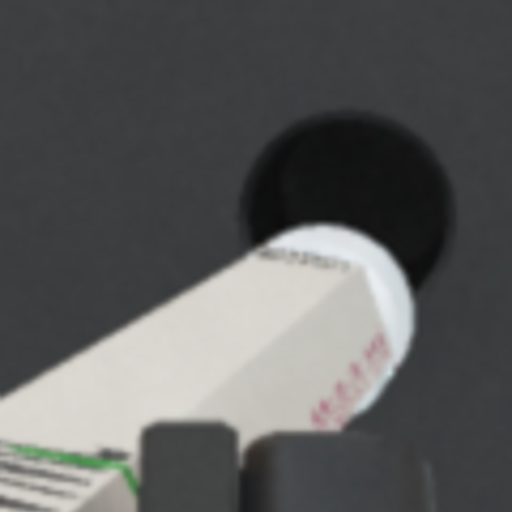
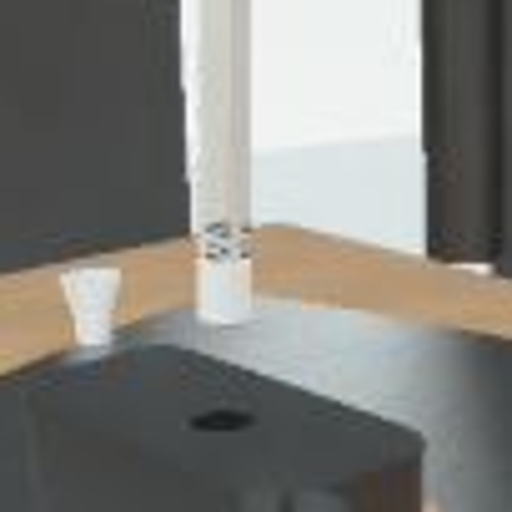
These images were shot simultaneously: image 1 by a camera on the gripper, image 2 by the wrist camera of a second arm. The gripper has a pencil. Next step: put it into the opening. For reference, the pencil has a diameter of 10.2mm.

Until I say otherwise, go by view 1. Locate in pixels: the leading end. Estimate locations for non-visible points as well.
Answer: (324, 315)

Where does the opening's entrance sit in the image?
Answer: (347, 220)

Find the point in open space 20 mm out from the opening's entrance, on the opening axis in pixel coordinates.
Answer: (333, 240)

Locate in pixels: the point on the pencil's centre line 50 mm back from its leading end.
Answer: (210, 419)

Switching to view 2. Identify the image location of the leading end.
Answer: (223, 321)

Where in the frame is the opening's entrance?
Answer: (221, 419)

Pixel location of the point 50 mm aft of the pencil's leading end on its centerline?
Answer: (224, 62)

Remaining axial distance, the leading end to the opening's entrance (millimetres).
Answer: 18.6 mm

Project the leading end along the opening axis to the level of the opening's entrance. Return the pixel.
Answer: (228, 411)

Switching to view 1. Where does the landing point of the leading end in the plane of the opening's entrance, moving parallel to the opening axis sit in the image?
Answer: (338, 289)

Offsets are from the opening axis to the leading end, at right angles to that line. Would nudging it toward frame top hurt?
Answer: No

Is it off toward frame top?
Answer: No

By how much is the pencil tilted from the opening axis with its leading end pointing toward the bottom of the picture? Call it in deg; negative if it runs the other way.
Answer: 0

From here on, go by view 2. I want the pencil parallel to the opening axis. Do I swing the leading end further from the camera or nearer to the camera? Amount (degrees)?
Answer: nearer, 1°

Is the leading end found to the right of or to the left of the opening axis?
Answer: right

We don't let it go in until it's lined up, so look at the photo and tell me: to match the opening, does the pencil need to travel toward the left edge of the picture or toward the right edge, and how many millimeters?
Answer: Toward the left edge, 1.3 mm
